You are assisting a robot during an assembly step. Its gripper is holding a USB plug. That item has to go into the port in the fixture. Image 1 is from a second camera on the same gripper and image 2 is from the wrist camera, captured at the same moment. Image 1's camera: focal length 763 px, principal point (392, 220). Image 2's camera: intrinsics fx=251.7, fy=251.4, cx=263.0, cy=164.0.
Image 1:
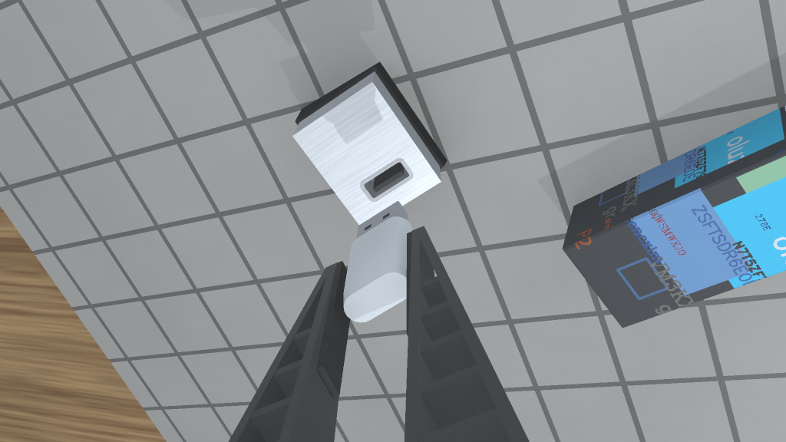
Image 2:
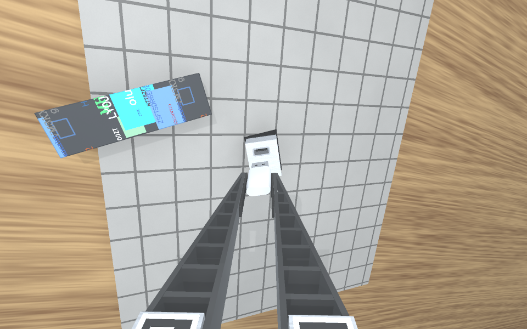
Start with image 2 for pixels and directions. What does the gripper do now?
It's lined up and straight, so guide it straight in.

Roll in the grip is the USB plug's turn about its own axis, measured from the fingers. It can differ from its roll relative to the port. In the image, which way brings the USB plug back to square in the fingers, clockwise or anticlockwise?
clockwise

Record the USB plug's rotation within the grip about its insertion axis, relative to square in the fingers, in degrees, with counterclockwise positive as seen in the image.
+9°
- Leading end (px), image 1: (383, 220)
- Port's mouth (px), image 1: (386, 180)
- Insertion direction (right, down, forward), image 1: [0.02, -0.38, 0.93]
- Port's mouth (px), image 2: (261, 151)
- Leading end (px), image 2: (260, 164)
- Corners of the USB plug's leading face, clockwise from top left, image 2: (251, 163), (267, 160), (268, 166), (252, 168)
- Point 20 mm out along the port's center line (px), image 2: (260, 159)
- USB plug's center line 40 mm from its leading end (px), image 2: (258, 190)
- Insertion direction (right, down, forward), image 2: [0.02, -0.38, 0.93]
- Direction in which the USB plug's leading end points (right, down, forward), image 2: [0.02, -0.38, 0.93]
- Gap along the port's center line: 30 mm
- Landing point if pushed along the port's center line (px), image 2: (261, 151)
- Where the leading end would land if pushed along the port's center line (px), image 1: (386, 180)
